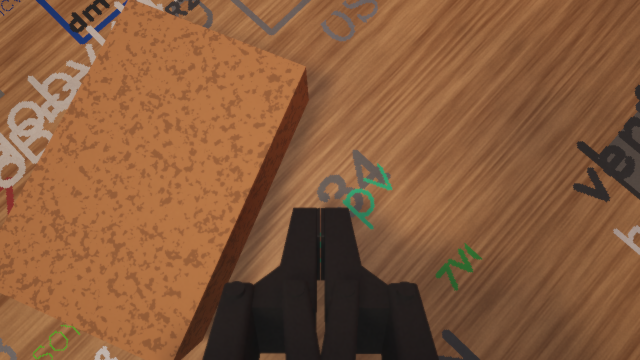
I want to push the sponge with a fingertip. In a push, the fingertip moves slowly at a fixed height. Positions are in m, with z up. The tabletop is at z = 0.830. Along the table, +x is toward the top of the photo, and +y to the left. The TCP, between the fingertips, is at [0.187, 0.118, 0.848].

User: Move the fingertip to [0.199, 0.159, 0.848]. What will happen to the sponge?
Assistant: It slides along with almost no turn.

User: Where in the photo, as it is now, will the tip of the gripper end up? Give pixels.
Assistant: [209, 197]
